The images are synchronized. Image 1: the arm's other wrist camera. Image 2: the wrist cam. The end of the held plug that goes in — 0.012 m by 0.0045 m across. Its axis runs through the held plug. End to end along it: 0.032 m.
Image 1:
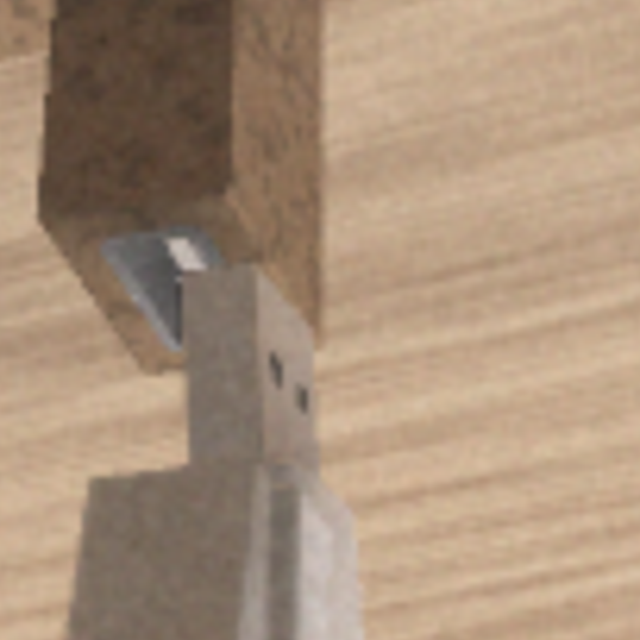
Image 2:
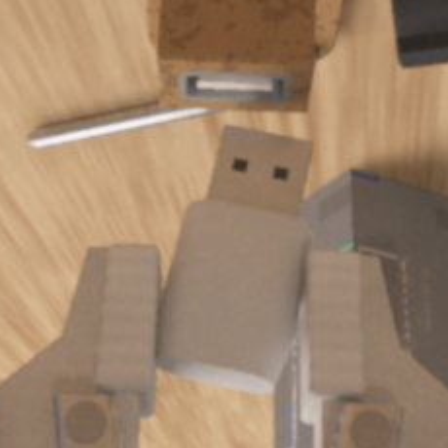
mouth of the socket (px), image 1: (185, 291)
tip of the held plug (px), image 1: (247, 299)
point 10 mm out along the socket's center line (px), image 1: (180, 432)
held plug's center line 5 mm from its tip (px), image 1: (252, 379)
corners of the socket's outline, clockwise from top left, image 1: (112, 245), (191, 232), (254, 335), (179, 346)
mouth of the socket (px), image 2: (234, 87)
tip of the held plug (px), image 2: (268, 139)
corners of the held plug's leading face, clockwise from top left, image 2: (224, 122), (314, 140), (311, 156), (223, 139)
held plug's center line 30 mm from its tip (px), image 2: (218, 355)
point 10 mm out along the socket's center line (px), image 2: (232, 155)
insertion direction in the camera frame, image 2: [0.03, -0.88, 0.48]
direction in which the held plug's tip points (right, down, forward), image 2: [0.21, -0.86, 0.46]
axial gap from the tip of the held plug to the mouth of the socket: 4.4 mm
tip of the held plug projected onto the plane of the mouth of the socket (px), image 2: (268, 111)
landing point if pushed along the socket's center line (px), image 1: (248, 238)
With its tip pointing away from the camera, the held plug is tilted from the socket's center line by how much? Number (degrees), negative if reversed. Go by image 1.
-10
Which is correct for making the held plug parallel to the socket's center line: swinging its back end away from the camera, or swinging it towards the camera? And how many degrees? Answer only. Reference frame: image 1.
towards, 10 degrees
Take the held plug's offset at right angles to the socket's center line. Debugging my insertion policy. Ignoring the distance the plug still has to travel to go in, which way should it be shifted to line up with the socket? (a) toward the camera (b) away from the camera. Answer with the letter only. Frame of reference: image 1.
b
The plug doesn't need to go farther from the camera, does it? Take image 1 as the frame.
Yes, it does.
